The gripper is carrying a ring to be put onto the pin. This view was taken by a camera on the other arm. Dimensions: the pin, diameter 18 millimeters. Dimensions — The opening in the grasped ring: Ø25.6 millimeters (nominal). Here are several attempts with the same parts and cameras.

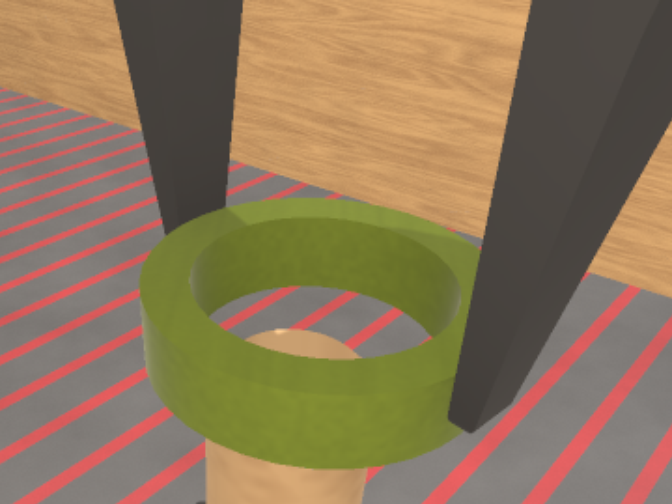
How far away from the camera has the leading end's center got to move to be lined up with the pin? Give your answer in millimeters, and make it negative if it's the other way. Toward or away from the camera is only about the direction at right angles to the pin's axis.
-3
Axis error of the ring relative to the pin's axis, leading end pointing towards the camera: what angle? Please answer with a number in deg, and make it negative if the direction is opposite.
0
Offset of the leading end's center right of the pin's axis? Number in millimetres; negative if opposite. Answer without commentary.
2
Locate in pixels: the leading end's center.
(316, 351)
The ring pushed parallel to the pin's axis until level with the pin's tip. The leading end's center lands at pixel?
(316, 353)

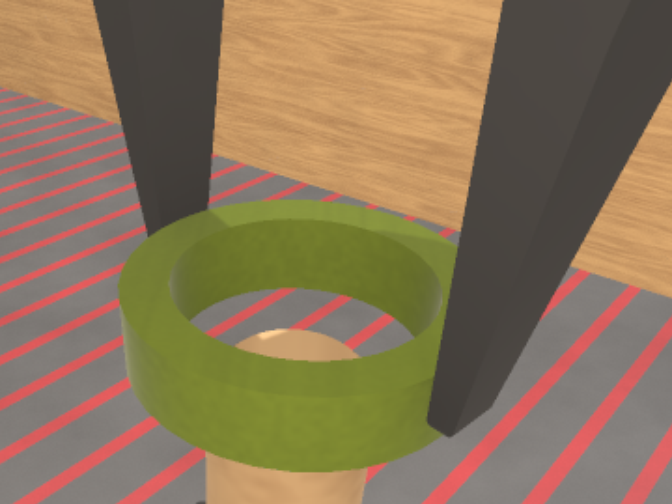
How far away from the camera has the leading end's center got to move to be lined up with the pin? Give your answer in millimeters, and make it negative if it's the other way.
-2
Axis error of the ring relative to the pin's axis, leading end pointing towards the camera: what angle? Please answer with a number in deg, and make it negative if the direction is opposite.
0
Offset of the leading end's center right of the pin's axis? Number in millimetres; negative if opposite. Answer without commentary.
0
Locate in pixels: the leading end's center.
(298, 353)
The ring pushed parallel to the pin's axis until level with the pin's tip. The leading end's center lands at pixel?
(298, 356)

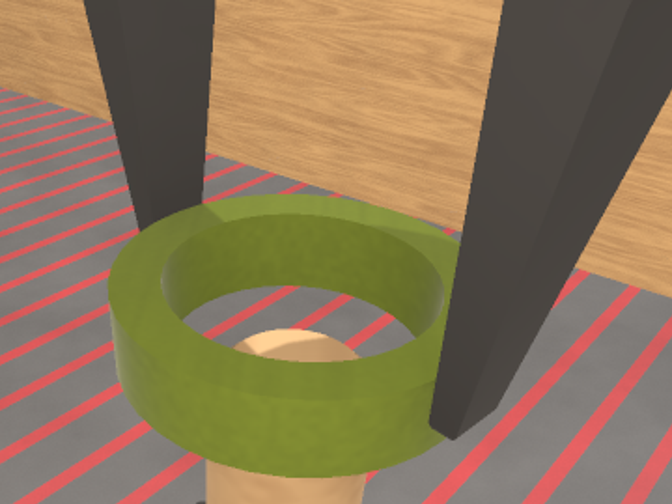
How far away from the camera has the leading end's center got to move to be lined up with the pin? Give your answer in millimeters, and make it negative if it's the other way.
0
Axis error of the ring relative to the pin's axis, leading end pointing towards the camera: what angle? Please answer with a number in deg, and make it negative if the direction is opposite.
0
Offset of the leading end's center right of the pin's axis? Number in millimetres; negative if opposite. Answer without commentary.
0
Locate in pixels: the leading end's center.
(295, 353)
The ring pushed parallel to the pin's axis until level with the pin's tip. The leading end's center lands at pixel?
(294, 368)

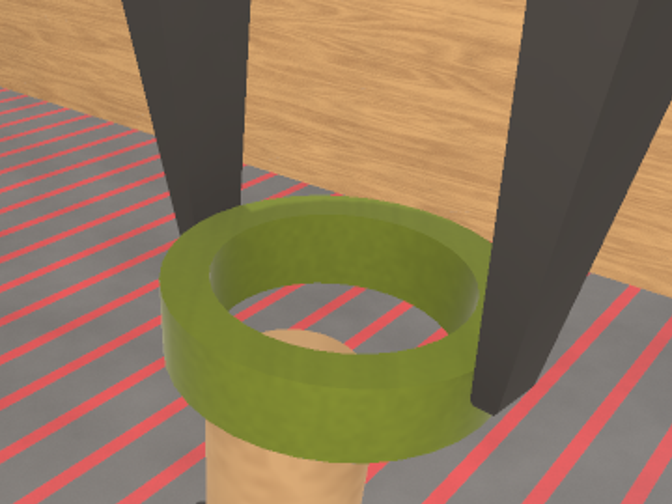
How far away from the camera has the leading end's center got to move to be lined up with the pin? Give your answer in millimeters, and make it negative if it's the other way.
-4
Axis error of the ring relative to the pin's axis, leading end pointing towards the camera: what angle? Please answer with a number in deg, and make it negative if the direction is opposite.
0
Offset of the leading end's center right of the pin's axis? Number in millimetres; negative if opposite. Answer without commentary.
4
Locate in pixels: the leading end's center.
(333, 347)
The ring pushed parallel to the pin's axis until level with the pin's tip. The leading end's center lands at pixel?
(333, 348)

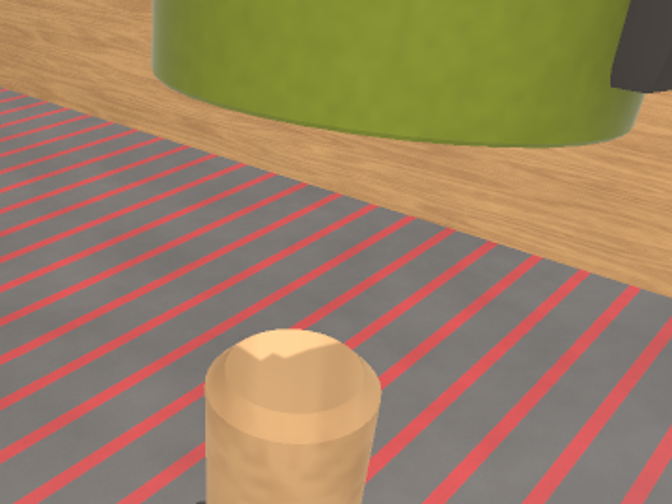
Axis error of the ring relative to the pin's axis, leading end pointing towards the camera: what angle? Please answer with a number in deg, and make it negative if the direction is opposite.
9
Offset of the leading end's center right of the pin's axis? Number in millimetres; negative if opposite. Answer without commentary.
5
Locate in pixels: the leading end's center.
(385, 90)
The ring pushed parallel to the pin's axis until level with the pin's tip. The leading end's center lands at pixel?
(344, 373)

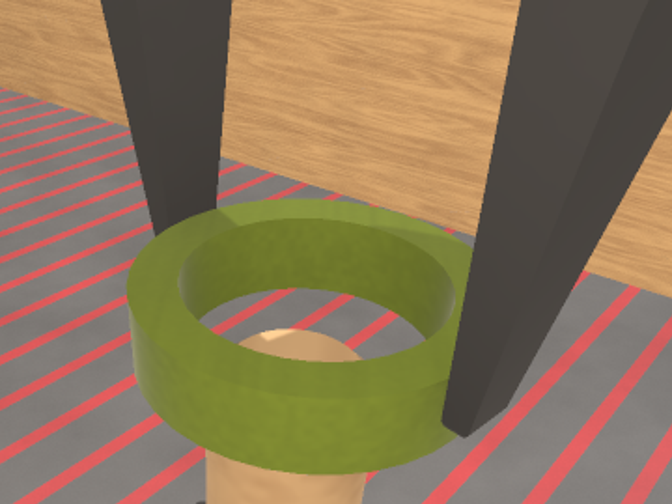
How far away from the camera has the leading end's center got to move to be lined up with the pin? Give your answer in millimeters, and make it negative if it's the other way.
-1
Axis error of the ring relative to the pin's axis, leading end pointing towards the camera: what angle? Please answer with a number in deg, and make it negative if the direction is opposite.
0
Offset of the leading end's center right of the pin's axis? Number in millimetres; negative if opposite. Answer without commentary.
1
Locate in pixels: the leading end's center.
(308, 354)
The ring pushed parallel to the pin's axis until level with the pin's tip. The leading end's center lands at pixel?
(307, 361)

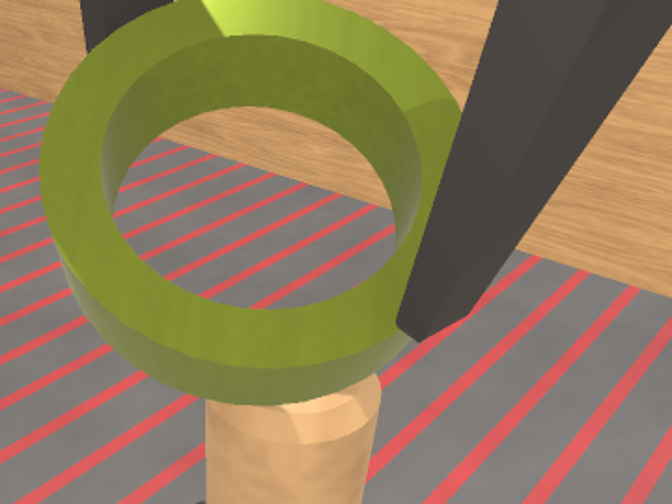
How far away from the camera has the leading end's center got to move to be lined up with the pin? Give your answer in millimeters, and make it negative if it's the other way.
-3
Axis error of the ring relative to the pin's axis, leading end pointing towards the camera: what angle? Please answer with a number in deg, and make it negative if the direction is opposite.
-30
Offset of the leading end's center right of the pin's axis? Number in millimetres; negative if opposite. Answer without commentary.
-5
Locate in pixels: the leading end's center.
(255, 224)
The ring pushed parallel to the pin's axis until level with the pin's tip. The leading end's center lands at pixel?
(250, 351)

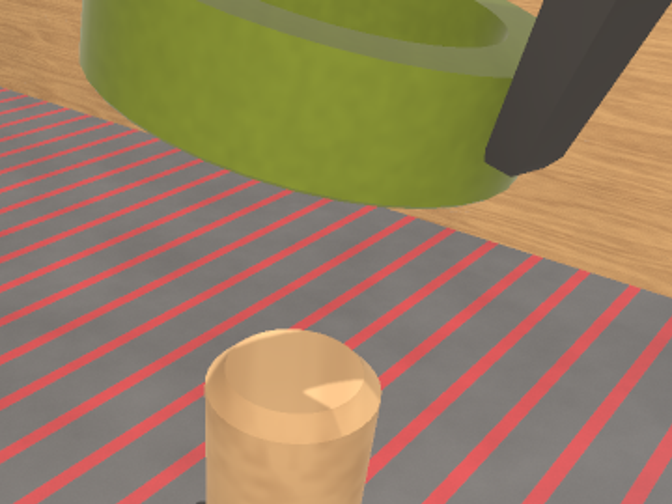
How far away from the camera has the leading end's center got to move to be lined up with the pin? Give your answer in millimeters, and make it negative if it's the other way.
-2
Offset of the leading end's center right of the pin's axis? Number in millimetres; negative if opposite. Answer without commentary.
-1
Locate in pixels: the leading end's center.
(304, 99)
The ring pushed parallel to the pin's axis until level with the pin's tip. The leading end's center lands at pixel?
(285, 358)
